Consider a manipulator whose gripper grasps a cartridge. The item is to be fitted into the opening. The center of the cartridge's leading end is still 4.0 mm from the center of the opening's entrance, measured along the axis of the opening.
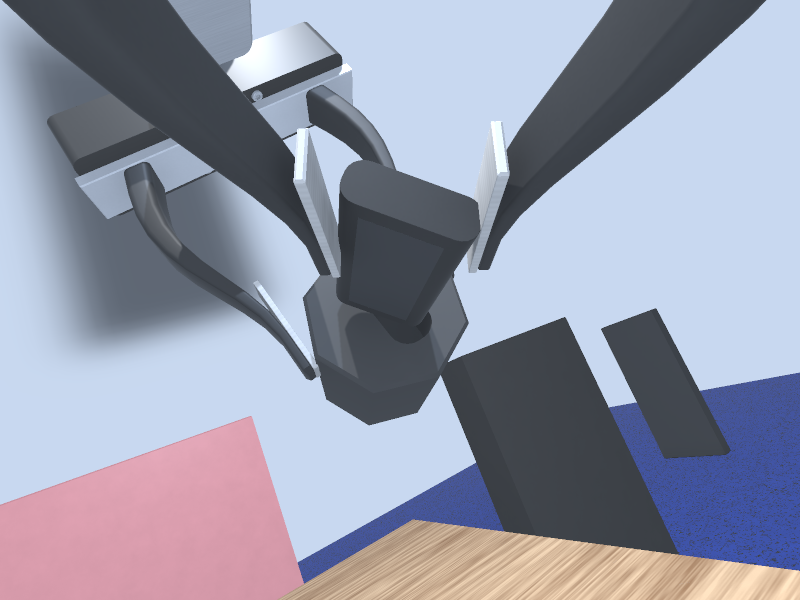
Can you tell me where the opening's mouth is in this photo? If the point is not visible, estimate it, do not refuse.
[390, 299]
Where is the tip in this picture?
[381, 299]
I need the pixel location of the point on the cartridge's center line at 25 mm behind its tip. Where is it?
[390, 272]
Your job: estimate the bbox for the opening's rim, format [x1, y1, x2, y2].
[349, 258, 431, 343]
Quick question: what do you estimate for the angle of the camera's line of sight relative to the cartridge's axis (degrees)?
21
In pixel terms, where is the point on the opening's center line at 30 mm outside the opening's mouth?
[396, 257]
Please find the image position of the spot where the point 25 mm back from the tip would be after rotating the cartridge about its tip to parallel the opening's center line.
[385, 265]
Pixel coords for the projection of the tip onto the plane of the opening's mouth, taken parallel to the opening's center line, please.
[380, 304]
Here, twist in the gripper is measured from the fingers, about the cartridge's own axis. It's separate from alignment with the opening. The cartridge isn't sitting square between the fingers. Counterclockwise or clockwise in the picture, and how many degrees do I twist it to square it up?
Counterclockwise, 19°
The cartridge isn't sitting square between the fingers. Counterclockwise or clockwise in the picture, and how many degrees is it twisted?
Clockwise, 19°
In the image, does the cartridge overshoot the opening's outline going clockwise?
No.
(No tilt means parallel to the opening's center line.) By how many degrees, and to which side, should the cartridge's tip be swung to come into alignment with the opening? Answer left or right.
4 degrees, right
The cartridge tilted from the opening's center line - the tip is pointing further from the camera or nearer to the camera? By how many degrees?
5° further
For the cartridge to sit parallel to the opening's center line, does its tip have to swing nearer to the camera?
yes
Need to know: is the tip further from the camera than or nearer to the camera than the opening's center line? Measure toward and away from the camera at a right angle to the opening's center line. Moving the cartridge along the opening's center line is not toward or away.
nearer
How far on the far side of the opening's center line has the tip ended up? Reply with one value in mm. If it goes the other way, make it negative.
-3
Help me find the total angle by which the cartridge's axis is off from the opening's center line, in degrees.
6
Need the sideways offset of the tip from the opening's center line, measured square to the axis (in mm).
4
